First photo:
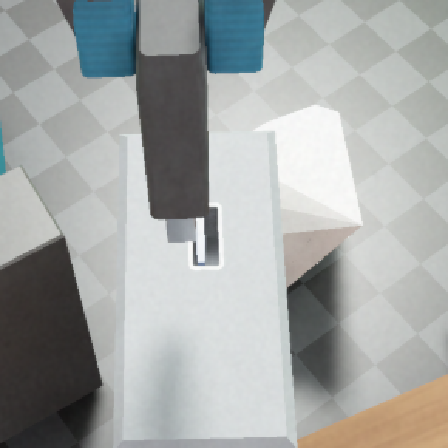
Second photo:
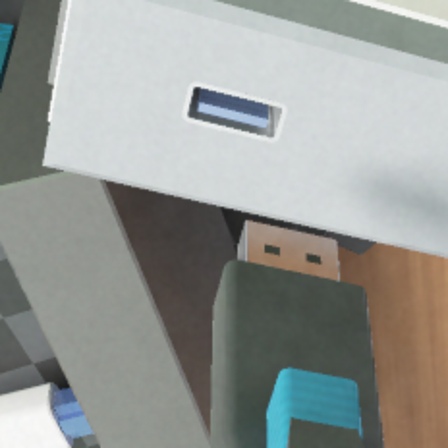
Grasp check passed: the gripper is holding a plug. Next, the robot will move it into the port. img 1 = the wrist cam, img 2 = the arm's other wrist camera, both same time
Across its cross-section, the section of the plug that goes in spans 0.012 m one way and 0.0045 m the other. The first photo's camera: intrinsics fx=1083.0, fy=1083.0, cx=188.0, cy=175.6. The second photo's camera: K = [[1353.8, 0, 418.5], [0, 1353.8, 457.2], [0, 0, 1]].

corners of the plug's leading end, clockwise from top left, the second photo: (245, 218), (336, 238), (327, 267), (237, 247)
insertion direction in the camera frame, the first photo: [0.02, 0.52, 0.85]
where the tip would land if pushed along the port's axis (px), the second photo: (282, 149)
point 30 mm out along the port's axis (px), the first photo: (203, 145)
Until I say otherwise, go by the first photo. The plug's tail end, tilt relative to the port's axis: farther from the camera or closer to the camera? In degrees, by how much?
0°
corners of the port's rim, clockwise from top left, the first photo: (191, 206), (218, 205), (220, 266), (192, 266)
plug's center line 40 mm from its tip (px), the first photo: (171, 54)
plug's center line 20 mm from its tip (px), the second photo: (291, 338)
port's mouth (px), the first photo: (205, 235)
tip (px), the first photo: (181, 209)
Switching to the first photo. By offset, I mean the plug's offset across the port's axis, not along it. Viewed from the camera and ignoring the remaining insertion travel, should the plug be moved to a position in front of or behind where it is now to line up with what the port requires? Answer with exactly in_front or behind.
behind
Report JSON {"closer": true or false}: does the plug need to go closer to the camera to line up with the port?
{"closer": false}
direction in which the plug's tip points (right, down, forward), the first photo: [0.02, 0.52, 0.85]
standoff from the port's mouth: 23.5 mm
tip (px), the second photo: (287, 243)
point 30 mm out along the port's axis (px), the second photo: (234, 233)
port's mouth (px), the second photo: (234, 112)
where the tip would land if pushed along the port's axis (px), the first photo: (185, 275)
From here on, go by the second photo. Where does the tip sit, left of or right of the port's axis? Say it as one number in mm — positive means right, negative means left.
6.5
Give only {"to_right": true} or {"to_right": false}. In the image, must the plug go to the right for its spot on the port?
{"to_right": false}
